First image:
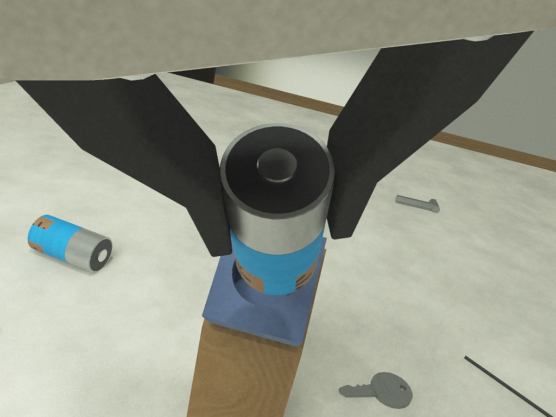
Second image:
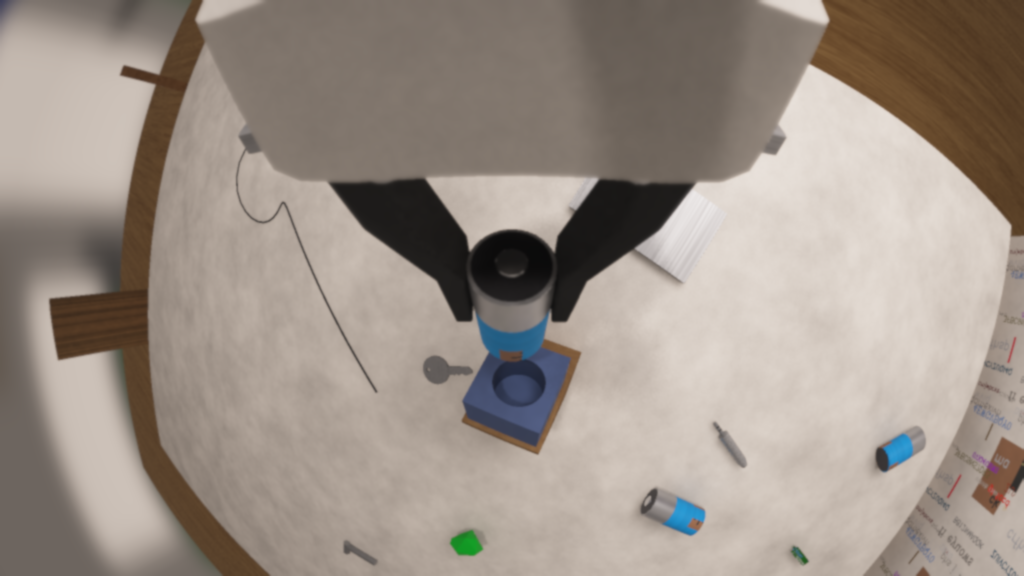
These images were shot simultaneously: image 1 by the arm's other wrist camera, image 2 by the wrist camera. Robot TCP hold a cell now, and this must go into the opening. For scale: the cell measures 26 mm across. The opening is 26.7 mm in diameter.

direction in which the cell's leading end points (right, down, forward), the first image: [-0.01, 0.49, 0.87]
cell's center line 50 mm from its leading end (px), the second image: [511, 264]
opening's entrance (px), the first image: [264, 272]
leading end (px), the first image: [276, 256]
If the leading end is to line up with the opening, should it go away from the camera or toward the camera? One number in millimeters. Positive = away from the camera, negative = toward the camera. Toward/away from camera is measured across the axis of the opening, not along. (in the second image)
-3.4
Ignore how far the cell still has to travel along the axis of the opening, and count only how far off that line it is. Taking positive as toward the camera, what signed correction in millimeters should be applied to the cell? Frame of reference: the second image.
+3.4 mm
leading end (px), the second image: [512, 331]
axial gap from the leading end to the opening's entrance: 42.3 mm
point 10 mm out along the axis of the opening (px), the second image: [519, 373]
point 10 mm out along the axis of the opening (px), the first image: [264, 267]
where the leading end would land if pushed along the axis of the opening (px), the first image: [274, 279]
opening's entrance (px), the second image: [519, 381]
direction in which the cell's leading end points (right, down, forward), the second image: [0.01, 0.48, 0.88]
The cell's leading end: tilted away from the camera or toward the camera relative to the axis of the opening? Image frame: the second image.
away
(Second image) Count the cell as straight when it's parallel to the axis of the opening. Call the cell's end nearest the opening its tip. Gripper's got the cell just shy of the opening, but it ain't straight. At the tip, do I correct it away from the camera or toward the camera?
Toward
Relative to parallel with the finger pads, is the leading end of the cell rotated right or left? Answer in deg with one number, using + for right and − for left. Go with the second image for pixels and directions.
0
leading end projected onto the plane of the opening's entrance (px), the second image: [512, 375]
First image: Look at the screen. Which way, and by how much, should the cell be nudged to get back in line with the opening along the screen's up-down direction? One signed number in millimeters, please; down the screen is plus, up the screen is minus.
-2.9 mm
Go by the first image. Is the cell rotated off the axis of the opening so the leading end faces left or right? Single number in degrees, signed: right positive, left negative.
+1
